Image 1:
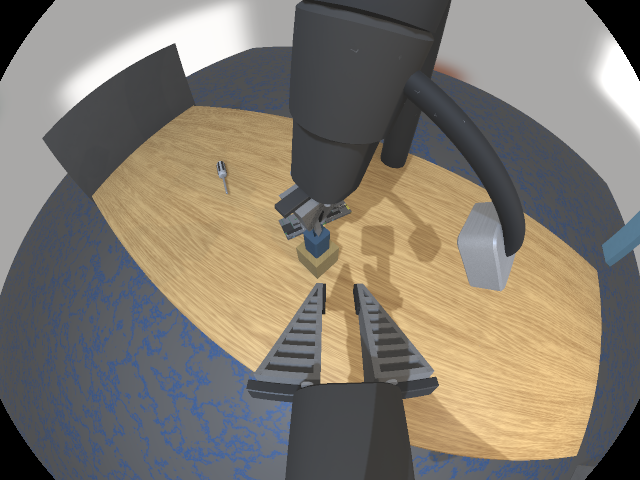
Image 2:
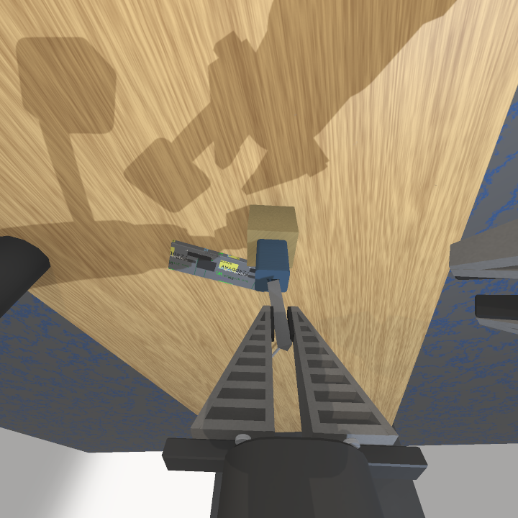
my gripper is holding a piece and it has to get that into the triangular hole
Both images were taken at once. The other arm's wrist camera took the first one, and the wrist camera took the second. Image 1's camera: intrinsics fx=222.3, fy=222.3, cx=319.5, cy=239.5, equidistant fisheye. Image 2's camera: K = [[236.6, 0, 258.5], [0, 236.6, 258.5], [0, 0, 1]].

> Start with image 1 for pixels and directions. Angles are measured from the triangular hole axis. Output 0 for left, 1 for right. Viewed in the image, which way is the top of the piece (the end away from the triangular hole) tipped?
0

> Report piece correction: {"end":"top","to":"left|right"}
{"end":"top","to":"right"}

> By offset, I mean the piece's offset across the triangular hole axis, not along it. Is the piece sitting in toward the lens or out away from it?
in

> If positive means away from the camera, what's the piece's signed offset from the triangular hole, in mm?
-3.6 mm

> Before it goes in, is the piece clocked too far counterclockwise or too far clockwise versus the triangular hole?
counterclockwise

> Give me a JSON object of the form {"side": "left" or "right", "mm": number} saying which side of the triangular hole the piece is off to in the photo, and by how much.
{"side": "right", "mm": 2.9}

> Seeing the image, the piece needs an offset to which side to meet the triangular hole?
The left

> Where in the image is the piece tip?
(318, 233)

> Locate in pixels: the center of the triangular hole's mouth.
(315, 233)

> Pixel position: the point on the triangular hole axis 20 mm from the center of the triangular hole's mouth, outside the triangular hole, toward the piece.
(315, 223)

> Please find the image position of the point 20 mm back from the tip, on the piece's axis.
(316, 224)

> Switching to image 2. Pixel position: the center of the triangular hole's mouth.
(272, 281)

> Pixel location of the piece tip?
(273, 283)

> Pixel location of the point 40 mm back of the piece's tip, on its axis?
(283, 333)

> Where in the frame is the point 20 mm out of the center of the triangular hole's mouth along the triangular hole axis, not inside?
(273, 303)

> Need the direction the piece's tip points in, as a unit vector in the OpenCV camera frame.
[-0.09, -0.68, 0.73]

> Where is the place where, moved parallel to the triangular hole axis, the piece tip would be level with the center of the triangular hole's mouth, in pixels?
(273, 277)

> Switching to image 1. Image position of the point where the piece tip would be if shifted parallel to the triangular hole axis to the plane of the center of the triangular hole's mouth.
(318, 235)

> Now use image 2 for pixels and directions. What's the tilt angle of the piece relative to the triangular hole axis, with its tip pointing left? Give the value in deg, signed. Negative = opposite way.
7
